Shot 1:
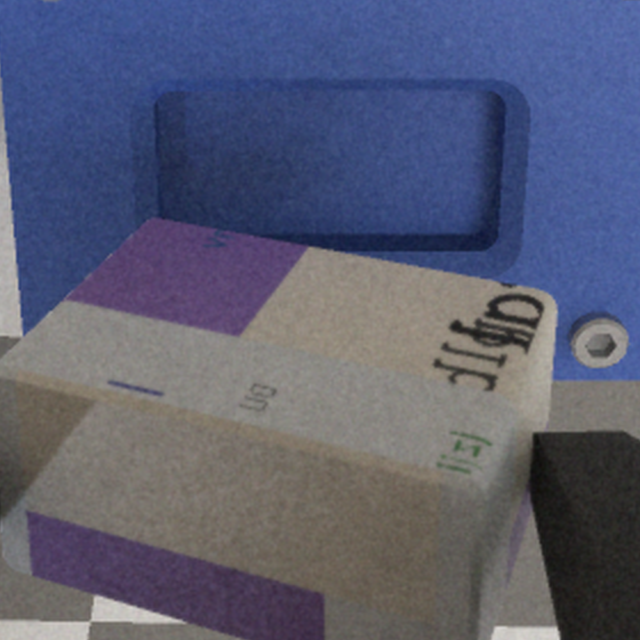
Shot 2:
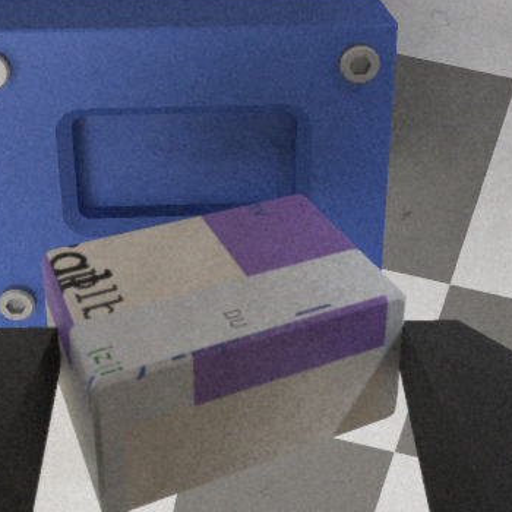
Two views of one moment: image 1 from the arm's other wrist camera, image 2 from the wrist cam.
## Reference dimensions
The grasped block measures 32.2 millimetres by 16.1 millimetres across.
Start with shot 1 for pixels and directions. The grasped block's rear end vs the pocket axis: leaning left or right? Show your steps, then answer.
Leading end at (339, 343)
20 mm back along its center line: (233, 509)
If it were straight, that would be at (349, 527)
The difference has a component of 116.2 px left
At about 16.2 px/mm, that's 116.2 / 16.2 = 7.2 mm
Its rear end leans asin(7.2 / 20) = 21° that way, so its leading end points right
=> left
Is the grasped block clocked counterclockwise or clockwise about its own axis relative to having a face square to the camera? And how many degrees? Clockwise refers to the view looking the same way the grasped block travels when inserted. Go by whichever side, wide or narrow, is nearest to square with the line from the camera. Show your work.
Across its leading end, its midline runs from (154, 303) to (544, 386)
Square to the camera, that would run from (170, 229) to (516, 462)
So it's rolled about 27° counterclockwise
=> counterclockwise, 27°
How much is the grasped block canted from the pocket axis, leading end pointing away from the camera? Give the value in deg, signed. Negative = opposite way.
+2
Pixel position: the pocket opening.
(330, 182)
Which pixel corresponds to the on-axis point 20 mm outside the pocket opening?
(336, 293)
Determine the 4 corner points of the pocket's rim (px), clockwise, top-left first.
(151, 99), (510, 98), (500, 262), (158, 262)
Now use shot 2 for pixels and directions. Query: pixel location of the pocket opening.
(186, 172)
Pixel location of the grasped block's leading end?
(182, 276)
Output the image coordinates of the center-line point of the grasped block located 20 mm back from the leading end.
(252, 387)
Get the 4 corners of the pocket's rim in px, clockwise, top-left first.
(68, 121), (298, 116), (296, 219), (77, 225)
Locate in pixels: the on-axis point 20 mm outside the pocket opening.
(183, 245)
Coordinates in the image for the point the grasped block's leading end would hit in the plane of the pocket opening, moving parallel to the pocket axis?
(186, 171)
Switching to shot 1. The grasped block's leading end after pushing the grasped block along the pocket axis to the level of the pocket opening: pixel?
(329, 183)
